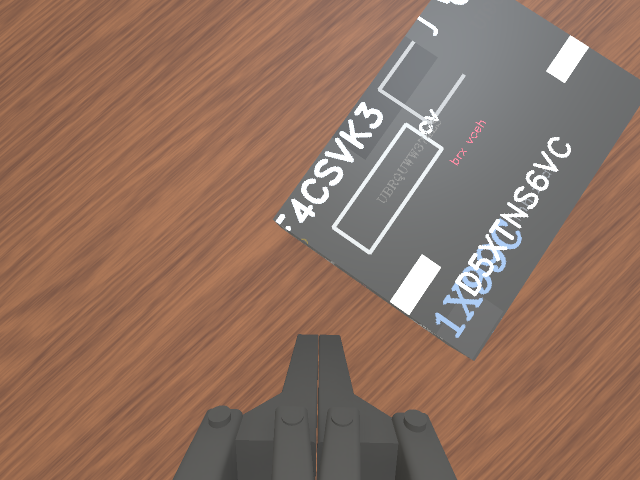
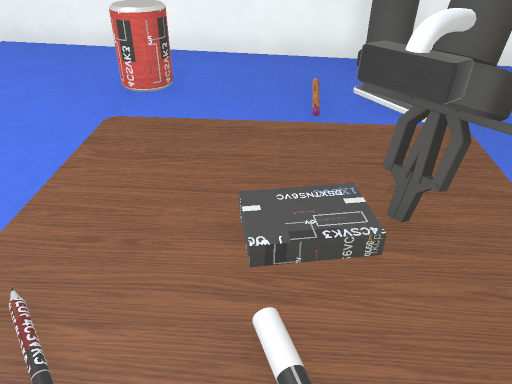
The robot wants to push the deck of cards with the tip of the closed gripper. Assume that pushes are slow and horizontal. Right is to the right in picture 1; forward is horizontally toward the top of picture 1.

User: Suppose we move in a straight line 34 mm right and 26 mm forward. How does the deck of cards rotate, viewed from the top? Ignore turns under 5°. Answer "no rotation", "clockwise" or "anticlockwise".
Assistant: anticlockwise

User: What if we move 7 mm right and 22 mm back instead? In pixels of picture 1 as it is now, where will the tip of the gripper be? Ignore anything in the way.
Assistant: (340, 426)
